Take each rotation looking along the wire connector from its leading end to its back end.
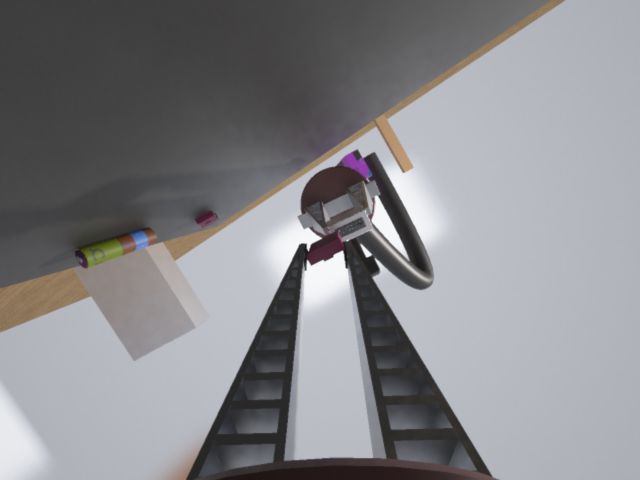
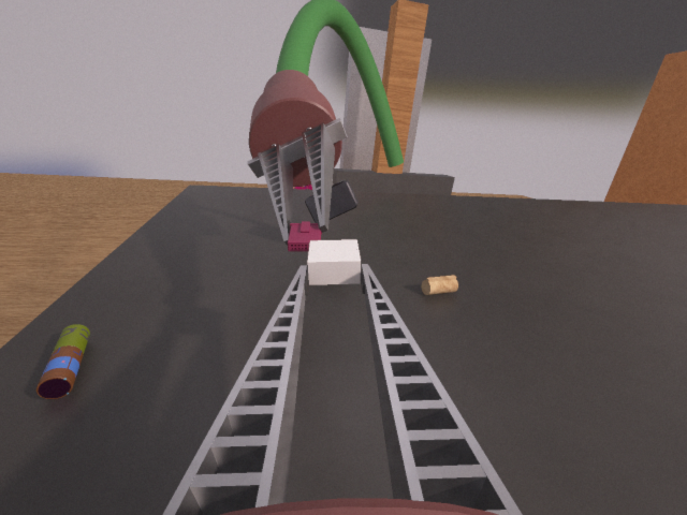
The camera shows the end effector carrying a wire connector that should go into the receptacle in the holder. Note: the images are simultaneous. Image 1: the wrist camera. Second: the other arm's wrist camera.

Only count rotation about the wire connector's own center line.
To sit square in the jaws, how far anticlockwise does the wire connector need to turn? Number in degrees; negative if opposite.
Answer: 24

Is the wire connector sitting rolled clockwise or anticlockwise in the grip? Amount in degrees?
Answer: 24 deg clockwise
